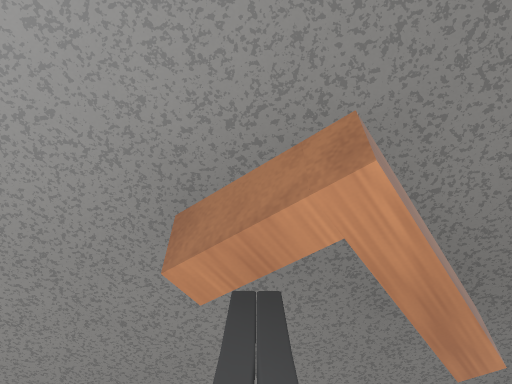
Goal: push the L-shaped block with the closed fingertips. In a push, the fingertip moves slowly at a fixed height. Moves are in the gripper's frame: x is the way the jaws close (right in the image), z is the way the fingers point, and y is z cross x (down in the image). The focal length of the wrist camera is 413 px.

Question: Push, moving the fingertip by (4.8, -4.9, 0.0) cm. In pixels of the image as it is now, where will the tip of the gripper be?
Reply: (464, 169)

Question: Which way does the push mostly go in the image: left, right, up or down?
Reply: right

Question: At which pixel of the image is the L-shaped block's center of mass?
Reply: (364, 253)

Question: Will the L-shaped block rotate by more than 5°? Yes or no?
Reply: Yes

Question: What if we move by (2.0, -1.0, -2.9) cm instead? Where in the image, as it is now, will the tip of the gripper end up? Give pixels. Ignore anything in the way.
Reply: (343, 376)

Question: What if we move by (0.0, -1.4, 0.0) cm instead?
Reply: (256, 271)
